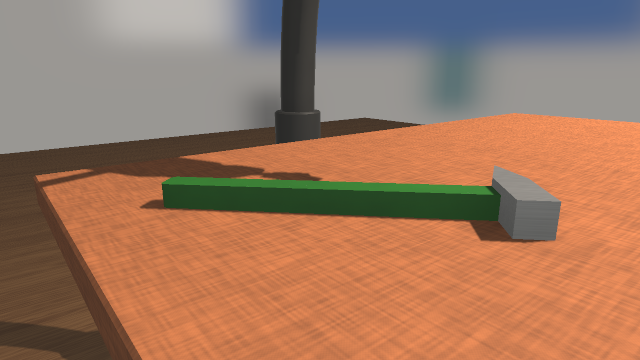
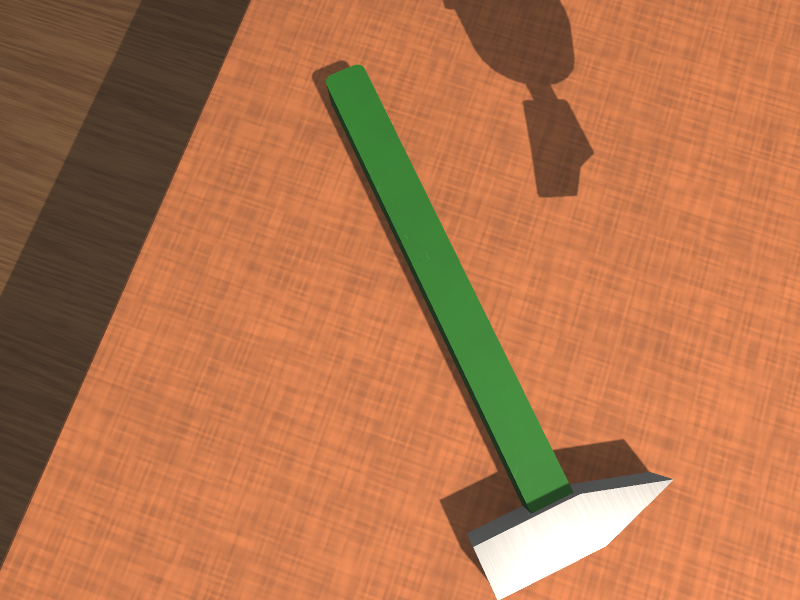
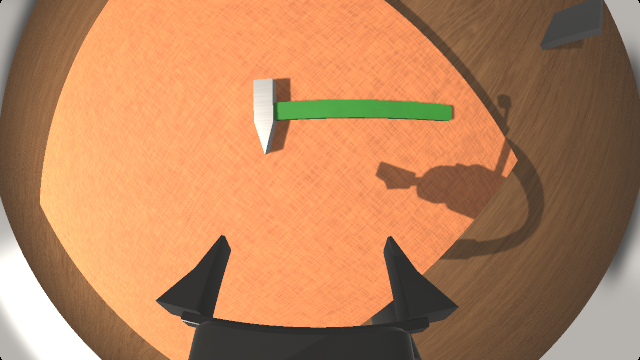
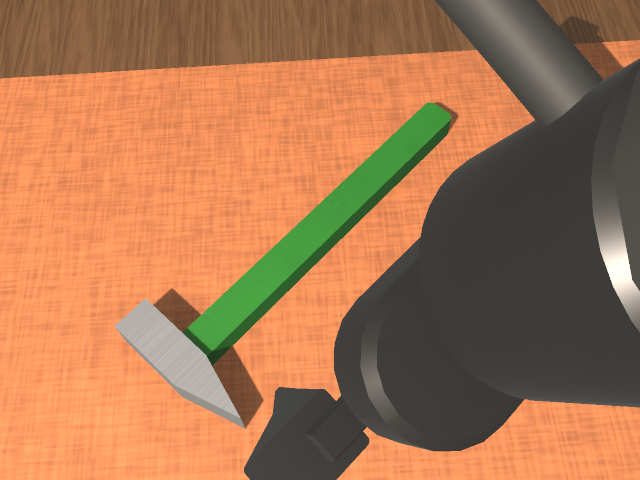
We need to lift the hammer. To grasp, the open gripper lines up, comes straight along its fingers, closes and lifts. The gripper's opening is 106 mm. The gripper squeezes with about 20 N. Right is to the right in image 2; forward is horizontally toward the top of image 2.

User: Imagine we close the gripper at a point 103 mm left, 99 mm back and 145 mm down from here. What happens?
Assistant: It's held firmly, and lifts cleanly.
